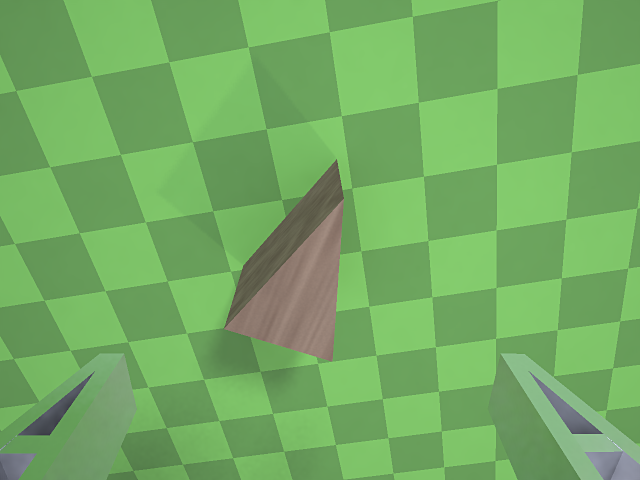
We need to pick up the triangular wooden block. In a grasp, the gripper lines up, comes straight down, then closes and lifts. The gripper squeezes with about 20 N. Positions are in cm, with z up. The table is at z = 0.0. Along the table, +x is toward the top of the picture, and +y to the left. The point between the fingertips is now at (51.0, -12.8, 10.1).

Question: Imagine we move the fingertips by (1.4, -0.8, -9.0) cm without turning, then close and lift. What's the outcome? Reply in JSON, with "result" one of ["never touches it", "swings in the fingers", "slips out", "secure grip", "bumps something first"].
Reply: {"result": "secure grip"}

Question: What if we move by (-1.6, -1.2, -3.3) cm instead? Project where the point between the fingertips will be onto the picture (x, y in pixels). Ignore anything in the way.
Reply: (356, 338)

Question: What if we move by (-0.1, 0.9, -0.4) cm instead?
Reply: (268, 371)

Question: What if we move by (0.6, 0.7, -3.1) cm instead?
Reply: (287, 274)

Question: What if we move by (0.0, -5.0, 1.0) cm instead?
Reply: (600, 421)
